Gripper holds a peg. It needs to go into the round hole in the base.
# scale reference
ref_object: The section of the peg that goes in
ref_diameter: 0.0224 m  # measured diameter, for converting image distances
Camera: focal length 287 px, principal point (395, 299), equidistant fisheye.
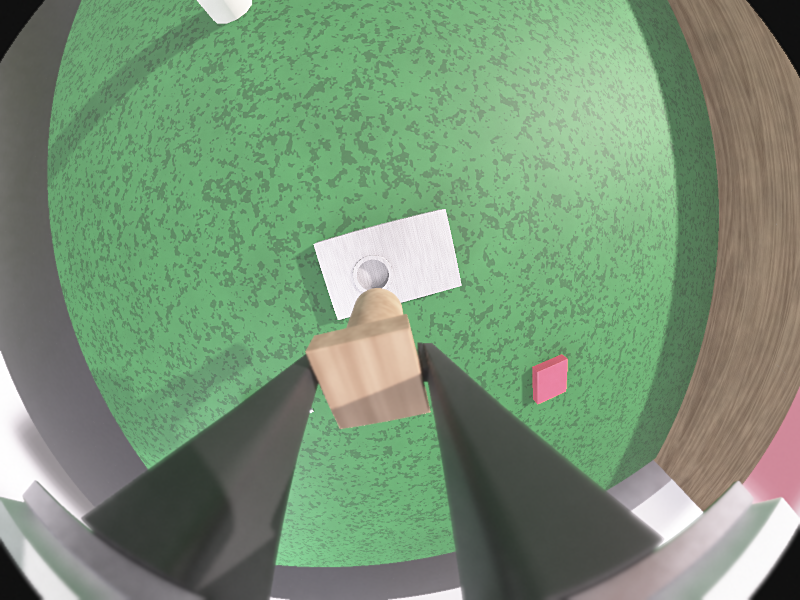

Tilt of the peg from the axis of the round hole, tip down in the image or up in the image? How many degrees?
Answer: 1 degree up
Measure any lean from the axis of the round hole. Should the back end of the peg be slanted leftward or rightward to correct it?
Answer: It should be slanted rightward.
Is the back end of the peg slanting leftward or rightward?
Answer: It slants leftward.
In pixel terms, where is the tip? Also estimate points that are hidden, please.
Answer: (377, 311)
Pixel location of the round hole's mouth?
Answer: (372, 275)
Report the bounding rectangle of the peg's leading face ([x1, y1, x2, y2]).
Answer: [353, 288, 402, 333]
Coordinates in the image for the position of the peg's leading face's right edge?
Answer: (402, 311)
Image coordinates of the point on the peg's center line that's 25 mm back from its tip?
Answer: (375, 334)
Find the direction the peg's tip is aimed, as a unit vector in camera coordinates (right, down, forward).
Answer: [-0.02, -0.30, 0.95]
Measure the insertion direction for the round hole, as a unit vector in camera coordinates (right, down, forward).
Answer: [-0.10, -0.29, 0.95]
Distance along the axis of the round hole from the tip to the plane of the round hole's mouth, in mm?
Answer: Unclear when looking along the axis: roughly 72 to 94 mm. A look from the side would help.
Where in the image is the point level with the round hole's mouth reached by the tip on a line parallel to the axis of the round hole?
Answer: (372, 274)
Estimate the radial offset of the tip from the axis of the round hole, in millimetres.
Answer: 0
